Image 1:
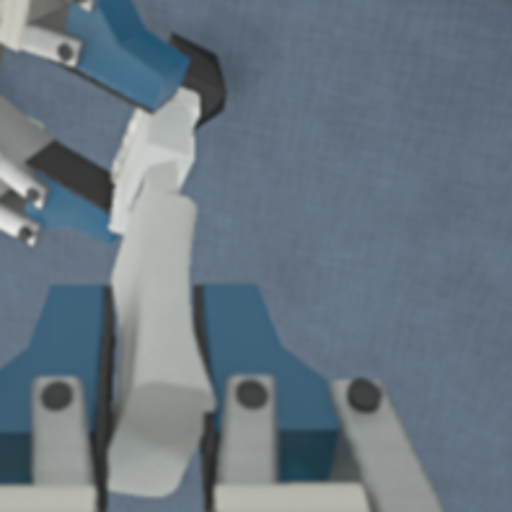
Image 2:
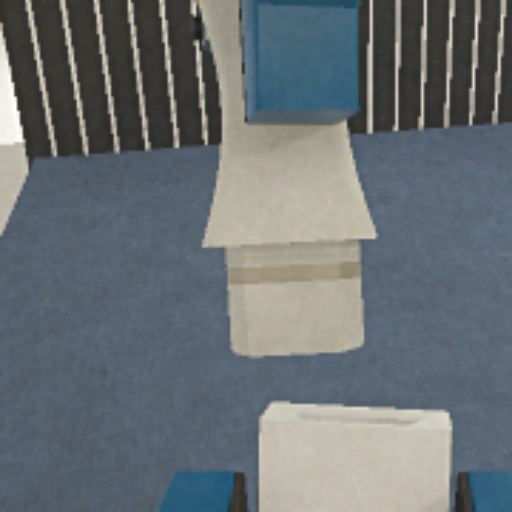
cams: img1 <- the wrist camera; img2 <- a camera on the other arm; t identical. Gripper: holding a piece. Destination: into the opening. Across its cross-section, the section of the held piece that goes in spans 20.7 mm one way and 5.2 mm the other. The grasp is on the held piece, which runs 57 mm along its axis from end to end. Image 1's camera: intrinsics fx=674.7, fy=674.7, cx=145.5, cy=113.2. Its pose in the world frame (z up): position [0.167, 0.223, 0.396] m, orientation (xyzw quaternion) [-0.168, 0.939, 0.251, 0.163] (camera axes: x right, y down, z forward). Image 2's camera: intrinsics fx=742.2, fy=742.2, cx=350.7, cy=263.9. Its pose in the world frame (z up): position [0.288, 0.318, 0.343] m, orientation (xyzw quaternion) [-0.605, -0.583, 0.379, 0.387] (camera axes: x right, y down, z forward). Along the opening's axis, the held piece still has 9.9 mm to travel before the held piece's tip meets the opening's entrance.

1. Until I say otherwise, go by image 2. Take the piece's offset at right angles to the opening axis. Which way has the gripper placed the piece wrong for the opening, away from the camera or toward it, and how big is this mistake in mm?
Toward the camera, 1.4 mm.
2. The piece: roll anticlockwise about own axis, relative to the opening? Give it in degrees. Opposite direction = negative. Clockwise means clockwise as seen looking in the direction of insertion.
5
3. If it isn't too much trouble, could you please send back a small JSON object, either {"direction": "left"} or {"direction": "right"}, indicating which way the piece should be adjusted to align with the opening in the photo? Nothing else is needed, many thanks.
{"direction": "right"}
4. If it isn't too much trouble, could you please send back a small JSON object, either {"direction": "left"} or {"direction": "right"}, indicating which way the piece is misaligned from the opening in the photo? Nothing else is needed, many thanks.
{"direction": "left"}
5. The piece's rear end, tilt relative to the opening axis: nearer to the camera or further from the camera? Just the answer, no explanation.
further
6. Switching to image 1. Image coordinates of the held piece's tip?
[152, 193]
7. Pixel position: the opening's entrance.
[150, 195]
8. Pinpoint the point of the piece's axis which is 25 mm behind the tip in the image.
[152, 277]
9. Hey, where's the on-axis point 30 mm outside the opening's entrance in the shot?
[142, 297]
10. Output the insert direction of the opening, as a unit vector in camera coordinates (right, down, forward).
[0.06, -0.58, 0.82]
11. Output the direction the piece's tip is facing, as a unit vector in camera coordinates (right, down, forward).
[0.00, -0.51, 0.86]
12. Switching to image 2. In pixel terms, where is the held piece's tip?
[297, 352]
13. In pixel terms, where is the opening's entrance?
[357, 415]
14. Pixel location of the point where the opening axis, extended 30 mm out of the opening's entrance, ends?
[364, 222]
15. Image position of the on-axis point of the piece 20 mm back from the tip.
[290, 221]
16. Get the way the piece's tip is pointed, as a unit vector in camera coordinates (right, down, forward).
[0.05, 1.00, 0.02]
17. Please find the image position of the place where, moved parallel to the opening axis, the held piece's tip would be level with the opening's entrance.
[295, 416]
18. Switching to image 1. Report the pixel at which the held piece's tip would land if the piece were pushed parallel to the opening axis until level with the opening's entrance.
[154, 163]
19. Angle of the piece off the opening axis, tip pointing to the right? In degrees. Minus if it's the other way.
-3
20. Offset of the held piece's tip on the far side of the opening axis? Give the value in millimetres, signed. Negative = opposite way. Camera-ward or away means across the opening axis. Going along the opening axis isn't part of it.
-9.7
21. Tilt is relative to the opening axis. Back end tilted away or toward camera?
toward
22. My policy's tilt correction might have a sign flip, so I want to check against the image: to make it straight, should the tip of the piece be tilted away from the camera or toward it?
The tip should be tilted toward the camera.
